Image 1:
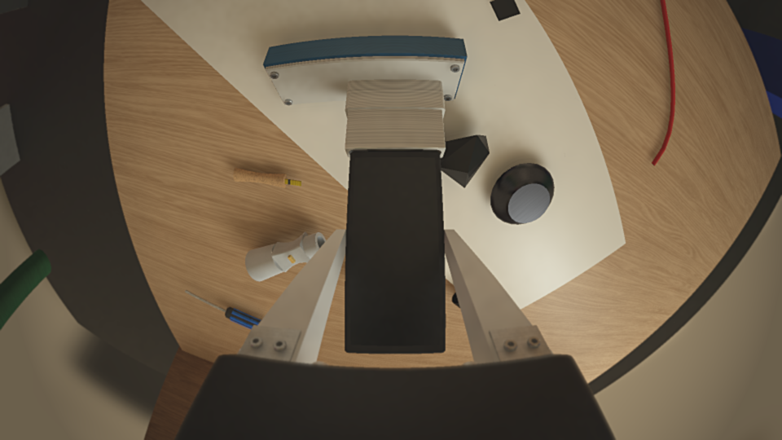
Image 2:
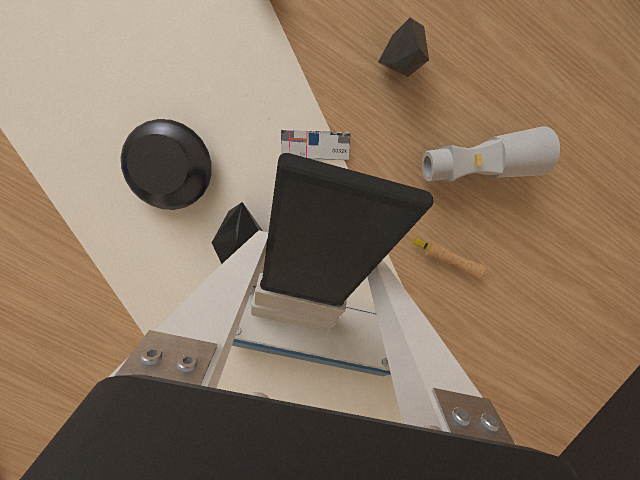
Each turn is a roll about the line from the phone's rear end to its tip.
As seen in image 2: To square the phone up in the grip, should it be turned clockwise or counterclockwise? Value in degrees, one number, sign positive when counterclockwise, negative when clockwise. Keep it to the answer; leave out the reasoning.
0

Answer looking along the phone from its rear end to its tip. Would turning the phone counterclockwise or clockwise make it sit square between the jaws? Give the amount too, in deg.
0 degrees

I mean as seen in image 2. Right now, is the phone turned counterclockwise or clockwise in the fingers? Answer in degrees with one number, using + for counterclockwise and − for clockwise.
0
